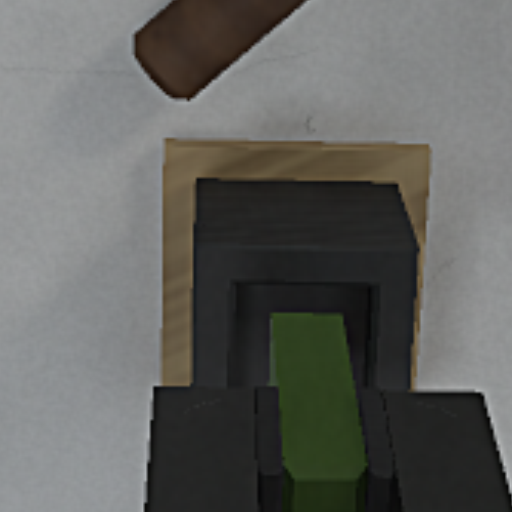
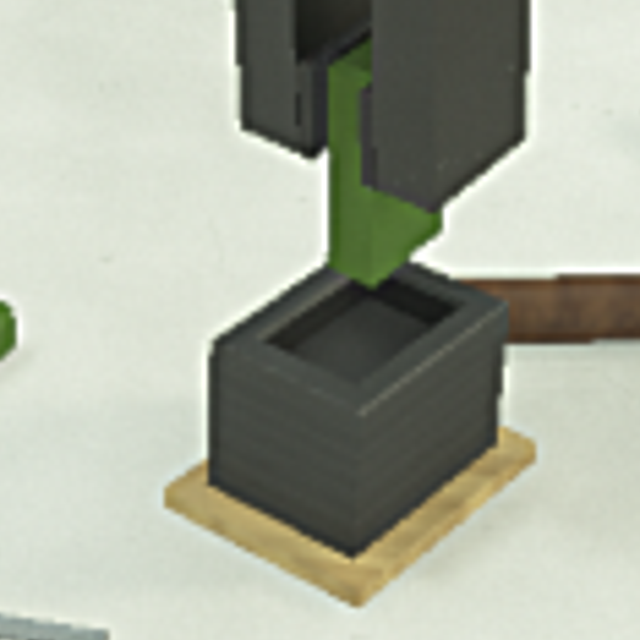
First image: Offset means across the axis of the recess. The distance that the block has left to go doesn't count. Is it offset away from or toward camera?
Toward

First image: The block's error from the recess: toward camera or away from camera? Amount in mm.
Toward camera, 4.6 mm.

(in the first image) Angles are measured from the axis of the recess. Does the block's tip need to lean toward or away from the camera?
It needs to lean away from the camera.
